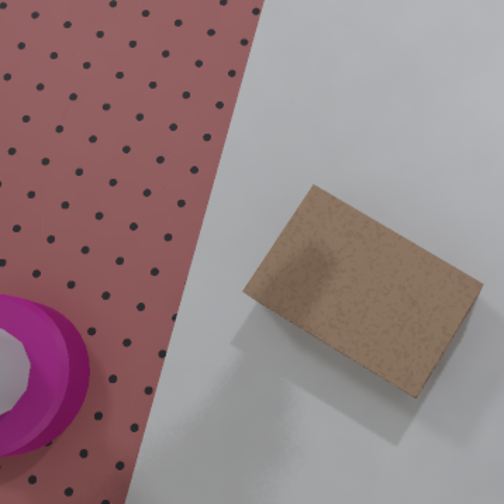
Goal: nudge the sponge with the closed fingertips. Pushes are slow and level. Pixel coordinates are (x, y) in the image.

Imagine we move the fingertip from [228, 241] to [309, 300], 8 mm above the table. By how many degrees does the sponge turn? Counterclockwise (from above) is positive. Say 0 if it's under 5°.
6
